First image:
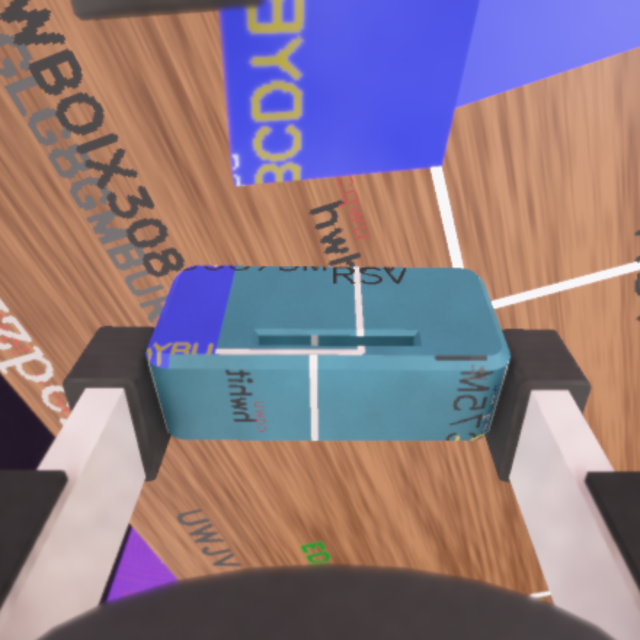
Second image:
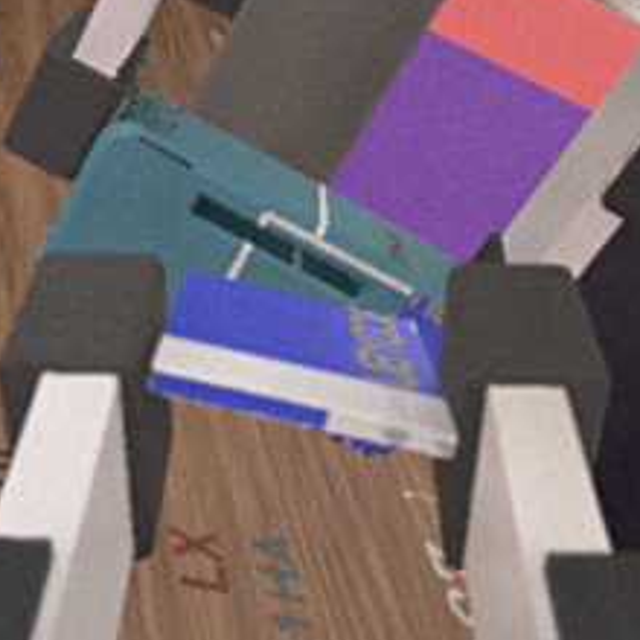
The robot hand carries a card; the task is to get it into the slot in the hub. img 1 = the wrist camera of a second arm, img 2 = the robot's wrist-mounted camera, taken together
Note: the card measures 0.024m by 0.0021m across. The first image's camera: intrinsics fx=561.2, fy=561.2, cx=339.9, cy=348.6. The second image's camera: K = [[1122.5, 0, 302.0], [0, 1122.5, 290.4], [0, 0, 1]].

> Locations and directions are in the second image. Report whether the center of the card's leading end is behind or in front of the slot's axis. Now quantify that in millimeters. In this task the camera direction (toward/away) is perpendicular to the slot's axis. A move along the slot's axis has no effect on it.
5.1 mm in front
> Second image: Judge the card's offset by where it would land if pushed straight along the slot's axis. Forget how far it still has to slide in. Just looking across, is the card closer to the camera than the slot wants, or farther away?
closer
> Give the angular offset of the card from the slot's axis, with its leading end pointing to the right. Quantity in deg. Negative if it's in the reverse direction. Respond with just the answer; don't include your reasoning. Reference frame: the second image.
-0.9
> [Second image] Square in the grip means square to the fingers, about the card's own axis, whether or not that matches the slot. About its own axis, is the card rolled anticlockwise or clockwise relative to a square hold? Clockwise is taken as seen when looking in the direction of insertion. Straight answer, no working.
clockwise
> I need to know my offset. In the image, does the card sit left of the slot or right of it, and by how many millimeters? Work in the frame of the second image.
Right of it, 2.6 mm
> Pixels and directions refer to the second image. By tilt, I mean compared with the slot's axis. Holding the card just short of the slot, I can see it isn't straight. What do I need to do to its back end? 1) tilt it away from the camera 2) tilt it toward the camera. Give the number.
1
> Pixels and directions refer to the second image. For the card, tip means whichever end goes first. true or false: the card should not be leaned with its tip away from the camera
true
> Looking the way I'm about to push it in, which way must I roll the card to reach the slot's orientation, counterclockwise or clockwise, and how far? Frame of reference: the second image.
Clockwise, 15.7°.
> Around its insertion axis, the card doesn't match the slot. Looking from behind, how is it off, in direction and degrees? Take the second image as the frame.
Counter-clockwise by 15.7°
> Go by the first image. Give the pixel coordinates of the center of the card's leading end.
(340, 171)
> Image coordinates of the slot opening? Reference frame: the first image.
(336, 337)
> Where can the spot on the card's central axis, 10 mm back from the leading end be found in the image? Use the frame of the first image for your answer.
(347, 81)
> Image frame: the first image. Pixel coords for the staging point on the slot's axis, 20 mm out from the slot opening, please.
(338, 219)
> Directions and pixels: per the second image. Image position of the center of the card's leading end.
(299, 304)
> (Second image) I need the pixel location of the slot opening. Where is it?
(279, 250)
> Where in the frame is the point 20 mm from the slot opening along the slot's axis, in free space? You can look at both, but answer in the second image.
(274, 313)
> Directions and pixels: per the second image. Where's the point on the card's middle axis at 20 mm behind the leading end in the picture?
(302, 364)
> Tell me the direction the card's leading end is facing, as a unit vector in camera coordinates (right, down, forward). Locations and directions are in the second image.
[-0.02, -0.25, 0.97]
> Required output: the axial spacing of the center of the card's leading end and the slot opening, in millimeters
29.0
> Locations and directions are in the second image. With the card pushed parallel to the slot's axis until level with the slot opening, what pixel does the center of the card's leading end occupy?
(301, 213)
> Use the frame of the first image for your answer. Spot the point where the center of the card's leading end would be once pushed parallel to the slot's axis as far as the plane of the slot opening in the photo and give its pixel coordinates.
(336, 362)
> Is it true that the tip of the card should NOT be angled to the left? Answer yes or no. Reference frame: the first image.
yes
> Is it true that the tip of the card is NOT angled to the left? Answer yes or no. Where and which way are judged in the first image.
no
